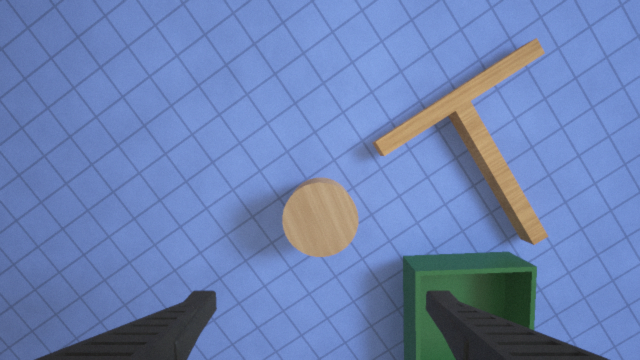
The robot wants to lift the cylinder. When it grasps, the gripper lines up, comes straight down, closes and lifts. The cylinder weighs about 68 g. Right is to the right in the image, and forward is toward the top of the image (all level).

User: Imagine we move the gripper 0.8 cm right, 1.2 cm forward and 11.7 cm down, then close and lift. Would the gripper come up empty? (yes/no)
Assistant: no
